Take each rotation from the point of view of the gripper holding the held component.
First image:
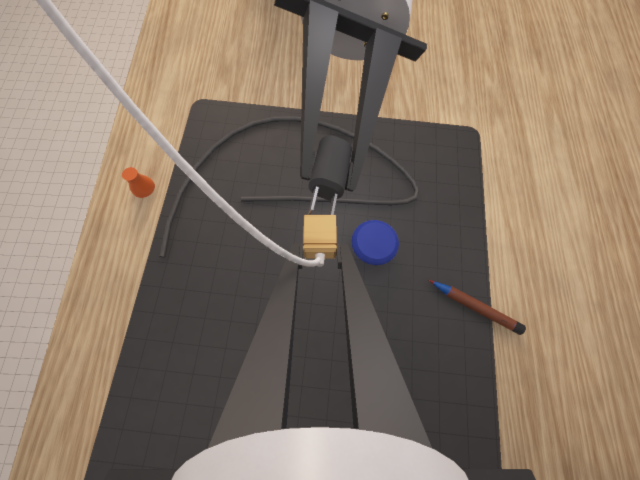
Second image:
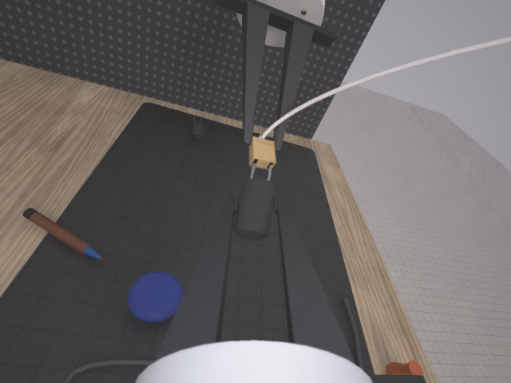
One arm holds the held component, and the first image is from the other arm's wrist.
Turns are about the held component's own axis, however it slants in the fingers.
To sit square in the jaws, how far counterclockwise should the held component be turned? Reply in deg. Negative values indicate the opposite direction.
0.1
